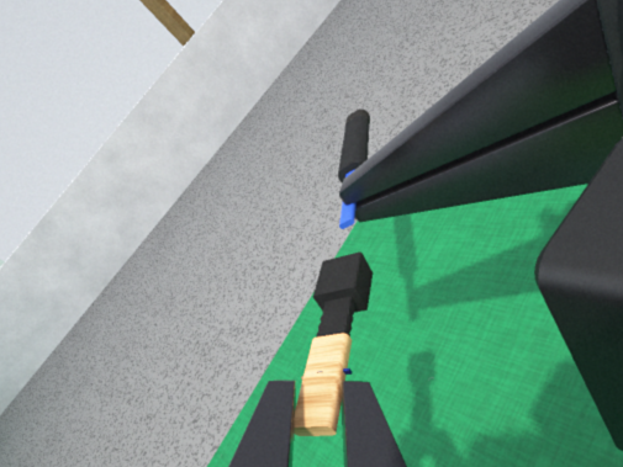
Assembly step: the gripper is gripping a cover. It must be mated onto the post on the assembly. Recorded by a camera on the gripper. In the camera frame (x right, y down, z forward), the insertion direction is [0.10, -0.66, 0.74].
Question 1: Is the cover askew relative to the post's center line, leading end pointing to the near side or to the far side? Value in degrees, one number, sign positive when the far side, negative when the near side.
-6

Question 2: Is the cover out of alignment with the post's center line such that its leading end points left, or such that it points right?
Right

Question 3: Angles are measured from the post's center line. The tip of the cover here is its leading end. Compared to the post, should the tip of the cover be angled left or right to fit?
Left.

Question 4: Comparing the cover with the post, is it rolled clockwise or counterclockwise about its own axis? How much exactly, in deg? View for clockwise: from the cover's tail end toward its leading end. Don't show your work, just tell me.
Clockwise, 8 degrees

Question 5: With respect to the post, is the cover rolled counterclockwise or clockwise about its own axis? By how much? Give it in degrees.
Clockwise, 8 degrees

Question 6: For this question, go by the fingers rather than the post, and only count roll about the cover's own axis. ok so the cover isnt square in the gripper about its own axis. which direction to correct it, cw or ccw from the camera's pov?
cw

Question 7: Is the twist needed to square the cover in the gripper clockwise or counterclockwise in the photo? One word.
clockwise

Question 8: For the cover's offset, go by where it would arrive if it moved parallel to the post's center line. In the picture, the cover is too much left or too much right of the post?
Too much right

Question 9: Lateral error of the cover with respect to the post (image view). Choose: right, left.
Right
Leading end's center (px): (347, 267)
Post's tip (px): (346, 224)
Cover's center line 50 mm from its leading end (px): (317, 411)
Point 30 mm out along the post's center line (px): (341, 276)
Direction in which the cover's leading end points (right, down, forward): [0.19, -0.72, 0.66]
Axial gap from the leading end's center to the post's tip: 26 mm
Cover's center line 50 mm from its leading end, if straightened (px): (335, 402)
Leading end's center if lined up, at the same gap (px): (342, 268)
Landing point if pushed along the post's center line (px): (351, 223)
